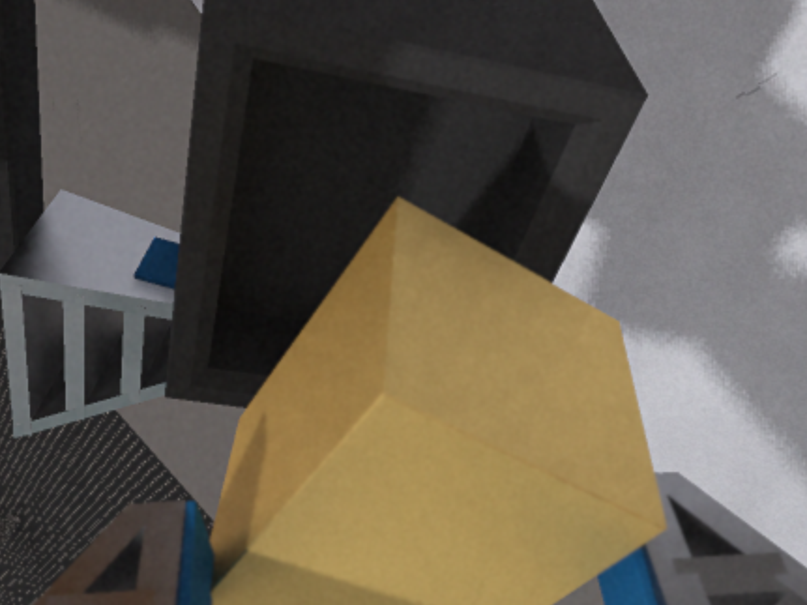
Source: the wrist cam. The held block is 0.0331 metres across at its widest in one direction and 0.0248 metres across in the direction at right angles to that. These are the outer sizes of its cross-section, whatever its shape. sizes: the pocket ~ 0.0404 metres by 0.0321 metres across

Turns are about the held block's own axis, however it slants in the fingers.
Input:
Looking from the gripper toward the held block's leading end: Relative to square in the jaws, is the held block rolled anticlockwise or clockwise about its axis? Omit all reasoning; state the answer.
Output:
Clockwise
